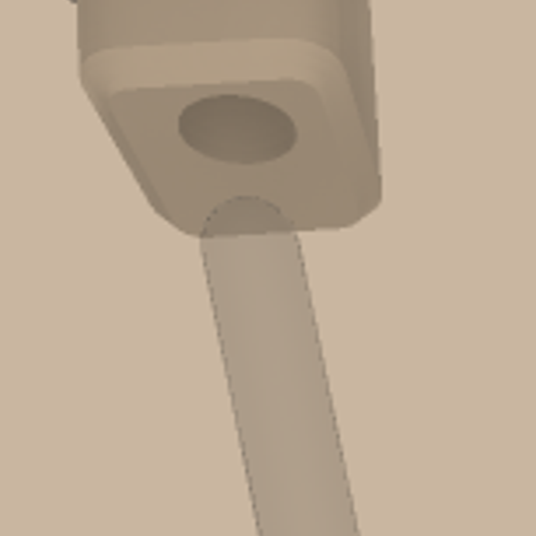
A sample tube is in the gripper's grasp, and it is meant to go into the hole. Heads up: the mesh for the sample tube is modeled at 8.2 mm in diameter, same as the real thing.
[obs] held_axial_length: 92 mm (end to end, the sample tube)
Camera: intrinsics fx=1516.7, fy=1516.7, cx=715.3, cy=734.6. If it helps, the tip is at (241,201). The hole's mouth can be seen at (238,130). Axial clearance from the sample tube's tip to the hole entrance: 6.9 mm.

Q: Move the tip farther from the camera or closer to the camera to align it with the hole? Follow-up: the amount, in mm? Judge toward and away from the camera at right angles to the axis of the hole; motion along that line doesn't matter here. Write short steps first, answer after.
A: Tip at (241,201), hole at (238,130)
Gap along the axis ≈ 6.9 mm
Pushed straight in, it lands at (238,130)
Its miss has a component of 0.1 px closer to the camera
Scale that way ≈ 6.92 px/mm
Offset = 0.1 / 6.92 = 0.0 mm
Answer: 0.0 mm
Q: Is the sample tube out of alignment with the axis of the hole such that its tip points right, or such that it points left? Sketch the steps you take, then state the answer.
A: Tip at (241,201)
20 mm back along its center line: (287,426)
If it were straight, that would be at (250,417)
The difference has a component of 36.3 px right
At about 12.35 px/mm, that's 36.3 / 12.35 = 2.9 mm
Its rear end leans asin(2.9 / 20) = 8° that way, so its tip points left
Answer: Left
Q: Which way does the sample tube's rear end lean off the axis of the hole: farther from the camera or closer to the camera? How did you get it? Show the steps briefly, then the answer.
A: If it were straight, the sample tube would be seen about 58° from end-on
It's seen about 65° from end-on
Its rear end leans 65 - 58 = 7° farther from the camera, so its tip points closer to the camera
Answer: Farther
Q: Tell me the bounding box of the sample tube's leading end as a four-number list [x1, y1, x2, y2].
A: [219, 191, 263, 211]
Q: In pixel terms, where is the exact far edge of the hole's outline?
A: (239,163)
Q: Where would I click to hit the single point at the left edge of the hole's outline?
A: (177,126)
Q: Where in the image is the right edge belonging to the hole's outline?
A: (297,134)
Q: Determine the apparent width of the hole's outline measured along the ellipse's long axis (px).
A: 120 px
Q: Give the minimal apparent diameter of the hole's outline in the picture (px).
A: 68 px
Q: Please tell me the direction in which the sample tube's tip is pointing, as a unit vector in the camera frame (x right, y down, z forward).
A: [-0.21, -0.98, 0.05]
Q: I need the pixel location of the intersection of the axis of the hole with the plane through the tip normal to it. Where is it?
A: (241,201)
